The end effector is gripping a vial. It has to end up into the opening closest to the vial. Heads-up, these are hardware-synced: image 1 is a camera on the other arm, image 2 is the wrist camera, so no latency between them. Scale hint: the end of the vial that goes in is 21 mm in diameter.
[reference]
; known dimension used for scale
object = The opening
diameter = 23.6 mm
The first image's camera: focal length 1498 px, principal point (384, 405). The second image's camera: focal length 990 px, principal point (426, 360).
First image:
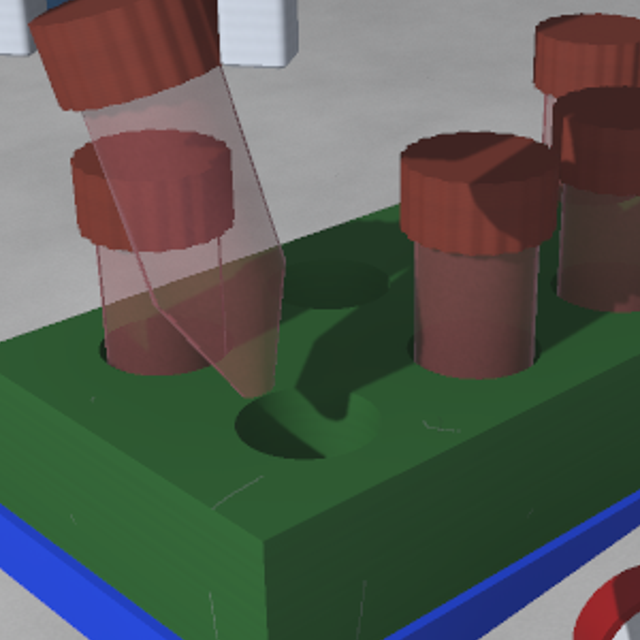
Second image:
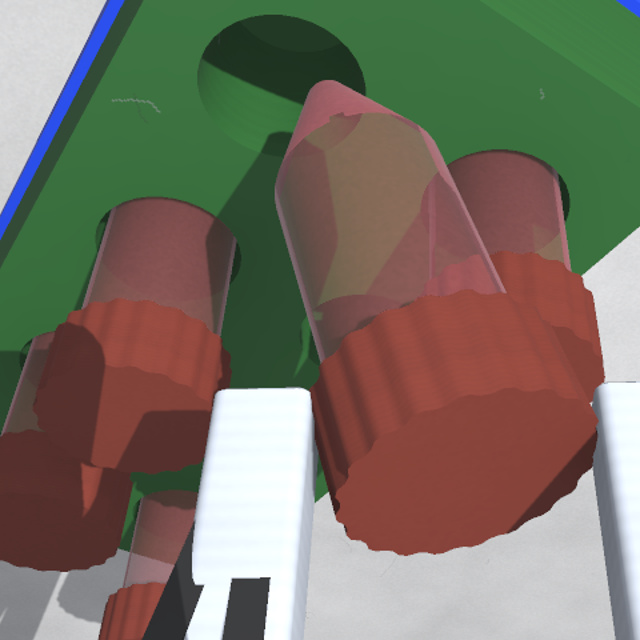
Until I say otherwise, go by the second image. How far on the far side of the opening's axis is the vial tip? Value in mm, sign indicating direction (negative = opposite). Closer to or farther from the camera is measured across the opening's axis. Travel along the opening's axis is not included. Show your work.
The second image: tip at (326, 97), opening at (282, 90)
The first image: tip at (257, 389), opening at (308, 421)
Let g be the gap along the axis, d the offset away from the second image's camera, and s the offset to the right in the second image
s ≈ 6.1 mm
In the second image it looks -0.3 mm out along the axis: 0.58 g + 0.81 d - 0.03 s = -0.3
In the first image it looks 5.2 mm out along the axis: 0.87 g + 0.44 d + 0.22 s = 5.2
Solving: g = 7.1 mm, d = -5.2 mm
=> -5.2
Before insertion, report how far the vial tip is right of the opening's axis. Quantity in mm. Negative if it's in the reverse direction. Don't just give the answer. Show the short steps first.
Tip at (326, 97), opening at (282, 90)
Gap along the axis ≈ 7.2 mm
Pushed straight in, it lands at (329, 65)
Its miss has a component of 44.2 px right
Scale that way ≈ 7.28 px/mm
Offset = 44.2 / 7.28 = 6.1 mm
=> 6.1
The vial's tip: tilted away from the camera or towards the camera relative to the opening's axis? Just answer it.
away
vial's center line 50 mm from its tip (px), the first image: (149, 82)
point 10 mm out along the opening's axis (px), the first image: (306, 366)
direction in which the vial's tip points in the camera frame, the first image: [0.27, 0.87, 0.42]
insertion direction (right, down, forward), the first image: [0.00, 0.88, 0.48]
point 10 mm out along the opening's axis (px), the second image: (275, 134)
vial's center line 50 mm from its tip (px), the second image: (432, 377)
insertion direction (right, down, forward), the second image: [0.00, -0.77, 0.64]
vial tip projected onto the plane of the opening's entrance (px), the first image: (259, 429)
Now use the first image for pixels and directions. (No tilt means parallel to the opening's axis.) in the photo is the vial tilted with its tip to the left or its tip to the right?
right
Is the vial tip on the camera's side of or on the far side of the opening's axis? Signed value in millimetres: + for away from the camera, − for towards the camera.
-1.9
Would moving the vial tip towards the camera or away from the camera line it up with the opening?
away
